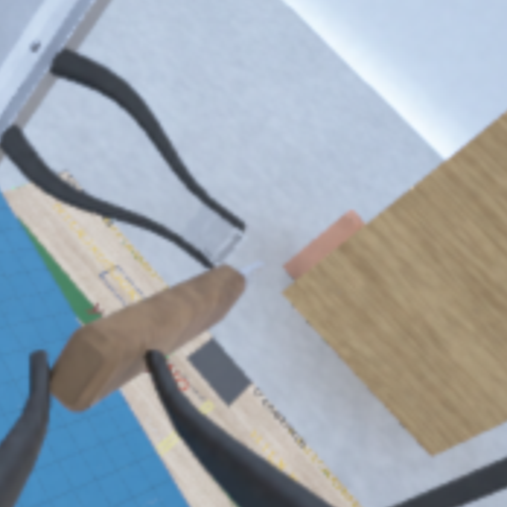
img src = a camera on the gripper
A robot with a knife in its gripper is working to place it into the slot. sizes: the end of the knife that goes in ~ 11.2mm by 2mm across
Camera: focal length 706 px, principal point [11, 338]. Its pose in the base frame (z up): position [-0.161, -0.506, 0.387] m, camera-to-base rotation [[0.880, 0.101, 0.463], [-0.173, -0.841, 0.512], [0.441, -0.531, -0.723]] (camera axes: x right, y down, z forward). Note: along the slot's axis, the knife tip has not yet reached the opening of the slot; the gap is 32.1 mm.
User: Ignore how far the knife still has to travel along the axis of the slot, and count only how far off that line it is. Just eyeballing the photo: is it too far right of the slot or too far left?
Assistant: It's too far right.
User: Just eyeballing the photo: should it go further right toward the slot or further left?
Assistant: It should go further left.
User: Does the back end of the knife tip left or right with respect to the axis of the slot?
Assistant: left
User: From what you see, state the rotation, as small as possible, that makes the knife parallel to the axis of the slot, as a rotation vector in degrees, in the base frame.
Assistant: [-5, 19, 24]
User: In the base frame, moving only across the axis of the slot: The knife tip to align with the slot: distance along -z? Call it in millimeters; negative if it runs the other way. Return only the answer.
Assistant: 0.0
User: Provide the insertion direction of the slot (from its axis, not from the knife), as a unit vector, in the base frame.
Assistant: [0.44, 0.75, -0.49]
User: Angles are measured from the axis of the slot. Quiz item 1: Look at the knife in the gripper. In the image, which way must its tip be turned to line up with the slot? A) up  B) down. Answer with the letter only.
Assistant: A
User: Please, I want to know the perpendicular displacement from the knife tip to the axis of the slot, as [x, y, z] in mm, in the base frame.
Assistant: [-1.7, 1.0, 0.0]
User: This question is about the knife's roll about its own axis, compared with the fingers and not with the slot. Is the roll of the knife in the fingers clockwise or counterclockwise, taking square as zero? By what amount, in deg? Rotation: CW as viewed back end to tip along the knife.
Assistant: clockwise, 32°
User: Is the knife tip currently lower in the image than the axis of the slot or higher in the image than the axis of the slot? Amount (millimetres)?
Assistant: lower, 1.1 mm
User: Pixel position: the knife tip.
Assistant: [257, 272]
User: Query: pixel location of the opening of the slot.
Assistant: [228, 248]
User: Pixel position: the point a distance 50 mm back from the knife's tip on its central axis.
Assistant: [209, 299]
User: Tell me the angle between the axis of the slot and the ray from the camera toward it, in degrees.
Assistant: 19°
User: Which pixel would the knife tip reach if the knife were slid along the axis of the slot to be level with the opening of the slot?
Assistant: [232, 251]
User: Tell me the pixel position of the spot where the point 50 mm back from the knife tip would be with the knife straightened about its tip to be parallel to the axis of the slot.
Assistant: [313, 318]
